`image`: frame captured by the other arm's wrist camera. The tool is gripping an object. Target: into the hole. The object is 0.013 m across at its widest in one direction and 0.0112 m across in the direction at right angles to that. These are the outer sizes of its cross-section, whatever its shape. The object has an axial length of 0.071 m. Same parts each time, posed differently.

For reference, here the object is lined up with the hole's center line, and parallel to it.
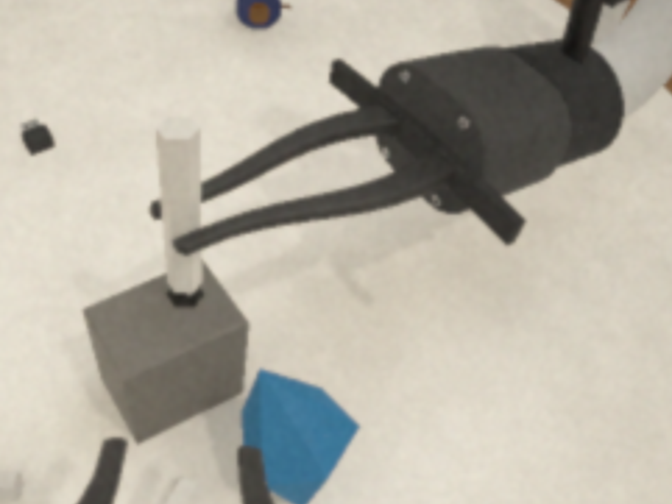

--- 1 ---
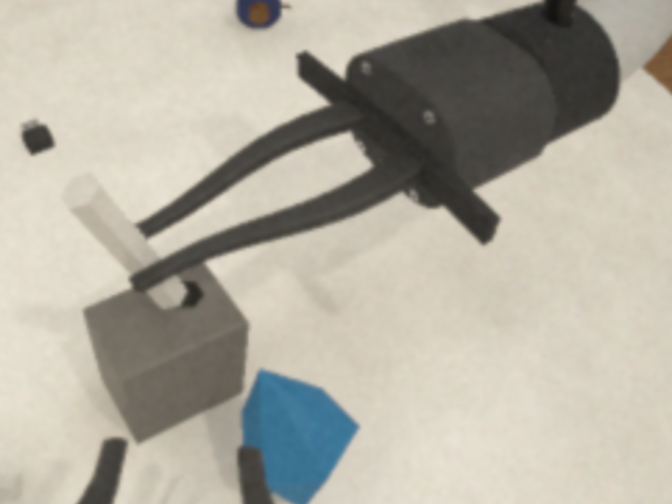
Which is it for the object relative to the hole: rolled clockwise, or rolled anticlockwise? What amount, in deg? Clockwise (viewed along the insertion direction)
1° anticlockwise

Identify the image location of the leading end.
[170, 294]

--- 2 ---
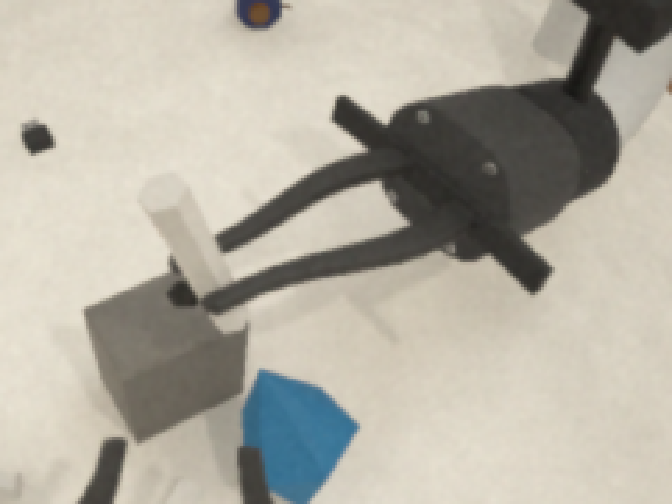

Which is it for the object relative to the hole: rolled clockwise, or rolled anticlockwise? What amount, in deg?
5° anticlockwise

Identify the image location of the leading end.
[231, 317]

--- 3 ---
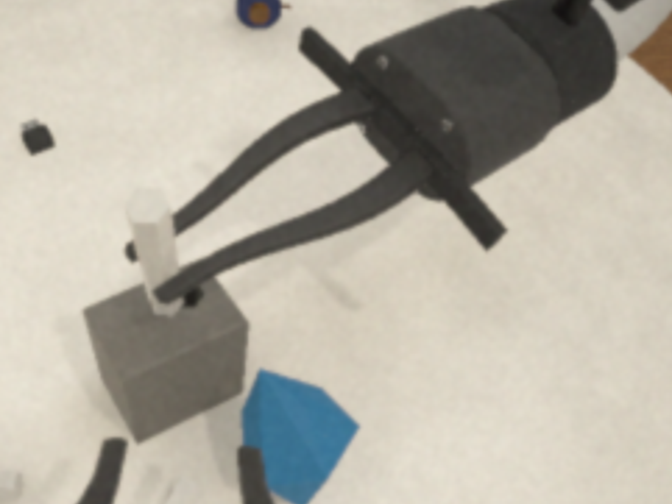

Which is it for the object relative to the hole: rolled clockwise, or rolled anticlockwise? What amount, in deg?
4° clockwise

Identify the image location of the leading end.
[166, 301]

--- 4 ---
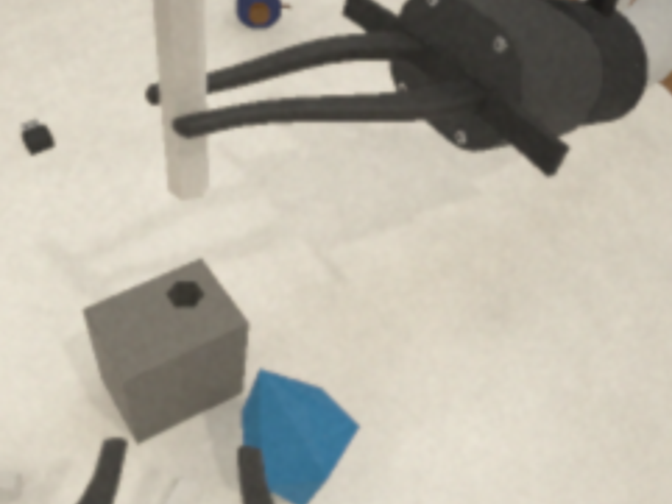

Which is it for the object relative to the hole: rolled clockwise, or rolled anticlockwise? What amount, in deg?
14° anticlockwise

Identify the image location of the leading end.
[188, 187]

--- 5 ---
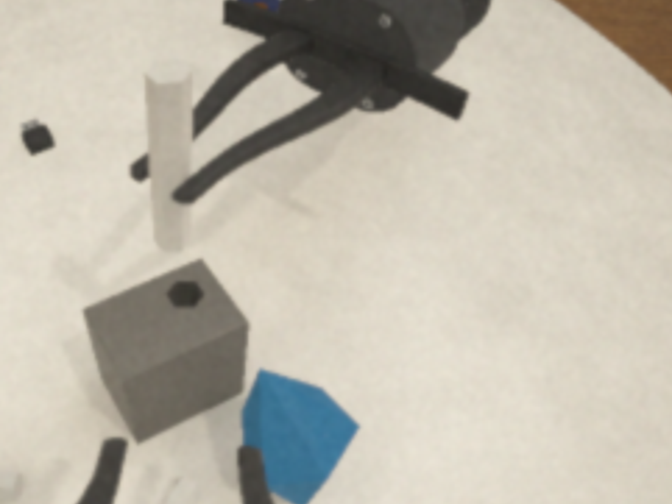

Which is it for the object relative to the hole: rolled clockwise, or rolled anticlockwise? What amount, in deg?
7° anticlockwise

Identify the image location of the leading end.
[172, 239]

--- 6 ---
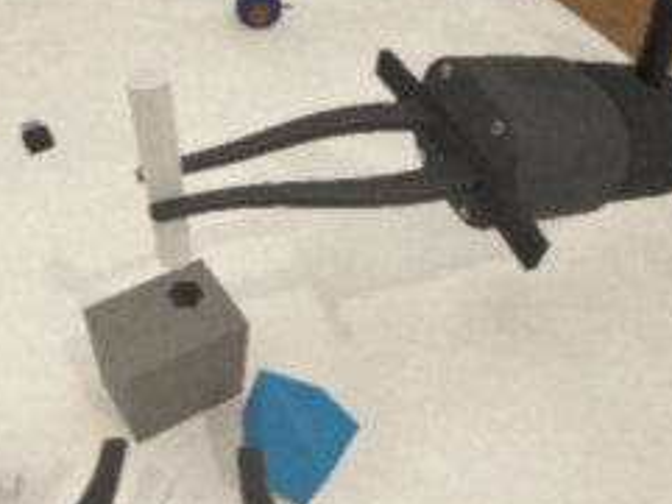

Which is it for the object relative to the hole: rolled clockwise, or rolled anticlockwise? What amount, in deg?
11° clockwise

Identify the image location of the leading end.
[175, 257]

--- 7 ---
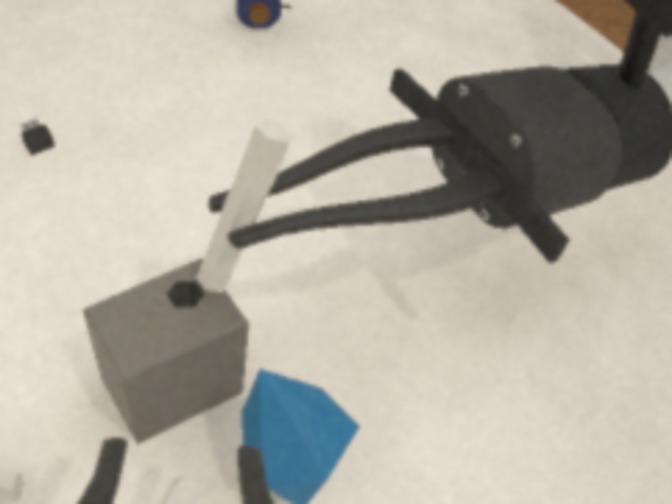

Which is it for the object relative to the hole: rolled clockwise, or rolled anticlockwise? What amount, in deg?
4° anticlockwise

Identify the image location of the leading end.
[212, 280]
